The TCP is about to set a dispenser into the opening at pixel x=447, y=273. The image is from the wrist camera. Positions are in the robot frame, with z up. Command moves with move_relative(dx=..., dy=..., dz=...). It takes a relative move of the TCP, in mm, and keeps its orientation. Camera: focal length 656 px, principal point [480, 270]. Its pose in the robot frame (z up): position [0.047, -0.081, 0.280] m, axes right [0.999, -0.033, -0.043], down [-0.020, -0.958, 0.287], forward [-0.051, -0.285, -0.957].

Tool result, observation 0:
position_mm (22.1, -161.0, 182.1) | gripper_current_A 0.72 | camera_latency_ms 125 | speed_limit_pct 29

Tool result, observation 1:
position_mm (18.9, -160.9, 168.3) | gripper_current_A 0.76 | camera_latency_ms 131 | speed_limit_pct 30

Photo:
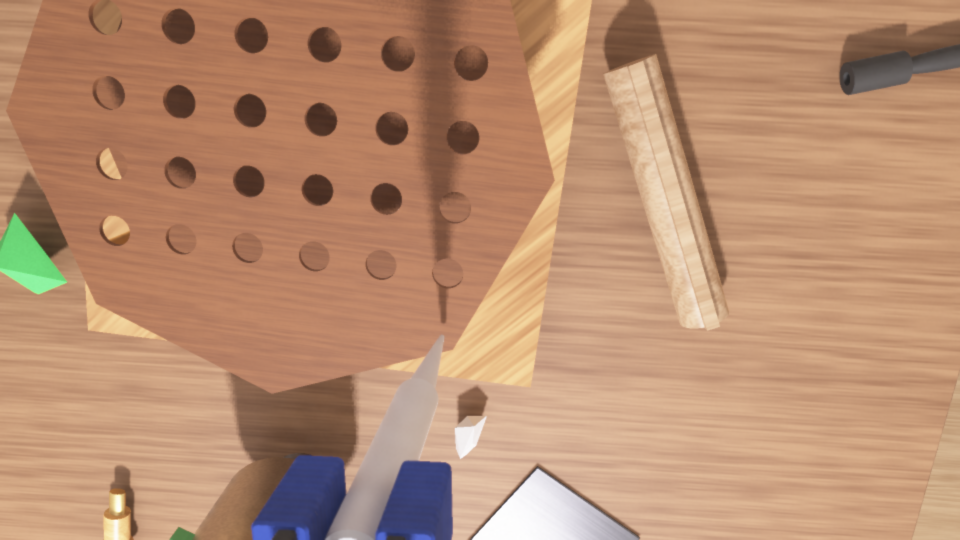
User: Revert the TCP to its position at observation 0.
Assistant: move_relative(dx=3.2, dy=-0.1, dz=13.8)
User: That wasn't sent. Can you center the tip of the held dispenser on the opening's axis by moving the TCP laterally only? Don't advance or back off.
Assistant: move_relative(dx=2.6, dy=20.7, dz=0.0)
